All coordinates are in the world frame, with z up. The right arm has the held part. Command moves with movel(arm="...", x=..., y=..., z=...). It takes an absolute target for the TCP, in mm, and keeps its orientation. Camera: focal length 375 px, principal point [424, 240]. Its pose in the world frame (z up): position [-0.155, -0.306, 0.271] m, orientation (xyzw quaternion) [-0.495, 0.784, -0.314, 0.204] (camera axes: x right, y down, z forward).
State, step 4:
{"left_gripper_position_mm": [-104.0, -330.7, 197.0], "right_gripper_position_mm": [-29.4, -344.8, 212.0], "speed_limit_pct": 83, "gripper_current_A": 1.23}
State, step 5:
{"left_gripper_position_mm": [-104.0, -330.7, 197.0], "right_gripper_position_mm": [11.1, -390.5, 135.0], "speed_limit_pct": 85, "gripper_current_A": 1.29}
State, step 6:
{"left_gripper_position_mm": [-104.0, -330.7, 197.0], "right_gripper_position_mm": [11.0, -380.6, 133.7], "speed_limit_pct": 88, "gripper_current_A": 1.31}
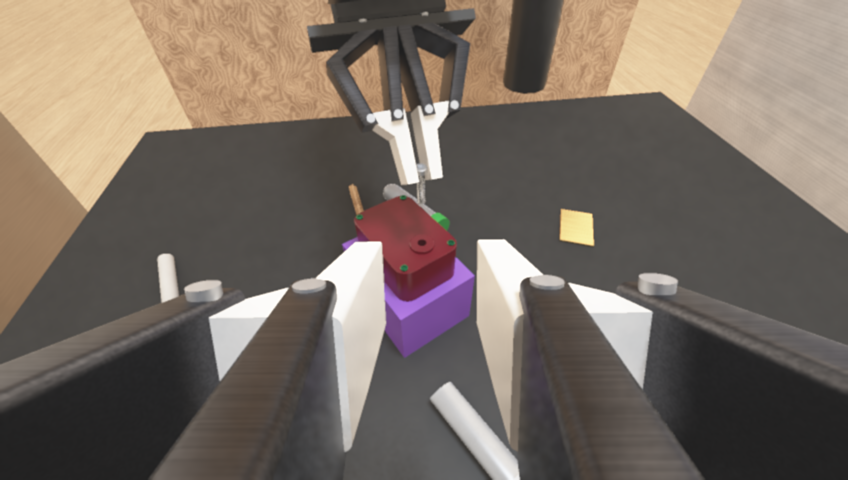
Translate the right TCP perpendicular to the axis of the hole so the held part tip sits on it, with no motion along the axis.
movel(arm="right", x=3.4, y=-377.0, z=133.7)
